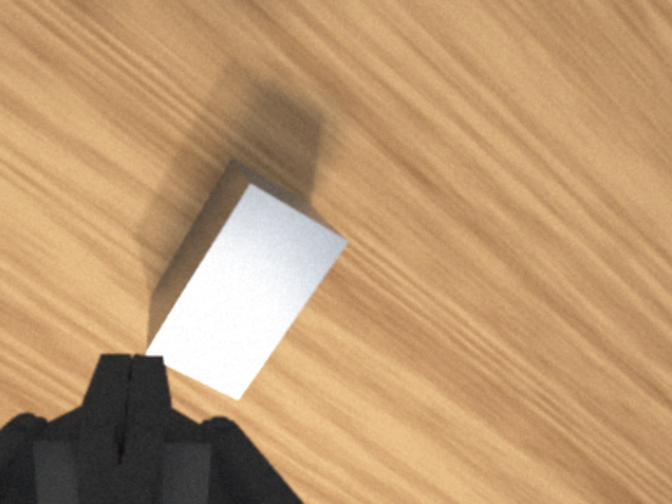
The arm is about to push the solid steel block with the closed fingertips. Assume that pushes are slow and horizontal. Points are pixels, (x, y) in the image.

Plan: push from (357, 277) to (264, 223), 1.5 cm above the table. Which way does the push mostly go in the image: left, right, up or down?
left

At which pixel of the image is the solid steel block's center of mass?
(234, 273)

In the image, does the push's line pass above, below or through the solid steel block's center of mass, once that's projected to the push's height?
Above it

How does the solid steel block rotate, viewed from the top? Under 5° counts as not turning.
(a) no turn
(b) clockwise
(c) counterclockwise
c
